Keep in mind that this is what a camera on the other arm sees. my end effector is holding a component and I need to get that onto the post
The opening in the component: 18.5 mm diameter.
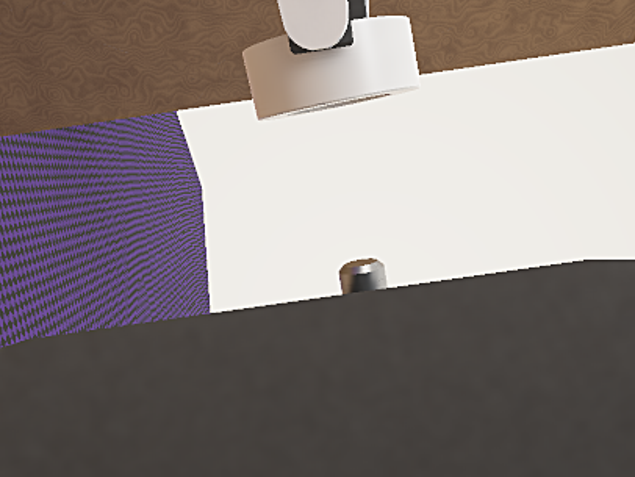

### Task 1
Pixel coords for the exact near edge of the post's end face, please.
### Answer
[360, 266]
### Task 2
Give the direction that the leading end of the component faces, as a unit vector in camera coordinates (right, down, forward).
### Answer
[0.19, 0.95, 0.26]
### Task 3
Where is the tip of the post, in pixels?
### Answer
[360, 262]
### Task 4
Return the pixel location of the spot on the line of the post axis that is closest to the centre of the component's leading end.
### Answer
[334, 105]
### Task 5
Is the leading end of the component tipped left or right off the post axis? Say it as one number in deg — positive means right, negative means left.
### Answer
2.2
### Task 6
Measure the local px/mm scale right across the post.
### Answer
5.7
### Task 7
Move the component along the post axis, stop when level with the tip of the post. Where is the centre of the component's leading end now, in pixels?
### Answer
[363, 256]
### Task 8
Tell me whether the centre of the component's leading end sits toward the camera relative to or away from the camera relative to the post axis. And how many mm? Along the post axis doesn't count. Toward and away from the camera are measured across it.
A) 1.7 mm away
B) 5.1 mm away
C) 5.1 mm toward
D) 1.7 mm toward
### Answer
B
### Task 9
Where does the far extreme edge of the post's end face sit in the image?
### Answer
[359, 259]
